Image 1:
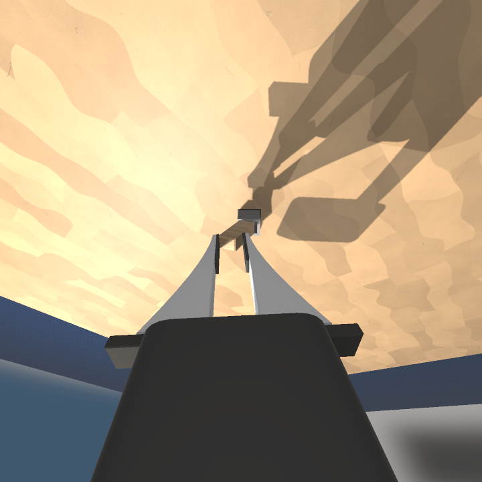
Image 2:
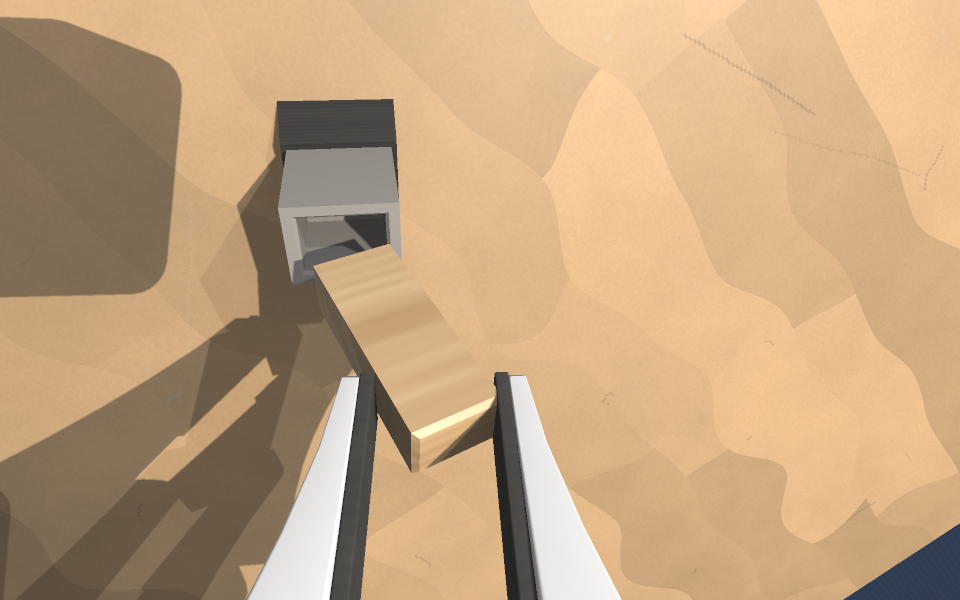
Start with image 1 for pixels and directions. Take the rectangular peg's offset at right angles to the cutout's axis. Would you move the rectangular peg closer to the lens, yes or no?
No
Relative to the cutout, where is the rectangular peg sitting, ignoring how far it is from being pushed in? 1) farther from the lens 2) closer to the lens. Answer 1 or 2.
2
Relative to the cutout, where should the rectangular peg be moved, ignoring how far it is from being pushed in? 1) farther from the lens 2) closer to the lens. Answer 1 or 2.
1
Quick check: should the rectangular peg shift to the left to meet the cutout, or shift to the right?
It should shift to the right.
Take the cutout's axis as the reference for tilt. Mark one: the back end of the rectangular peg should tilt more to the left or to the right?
right
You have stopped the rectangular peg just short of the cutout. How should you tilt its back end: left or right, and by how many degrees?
Right, 21.1°
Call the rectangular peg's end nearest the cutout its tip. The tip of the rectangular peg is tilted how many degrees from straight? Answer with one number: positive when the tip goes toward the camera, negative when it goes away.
-3.1°
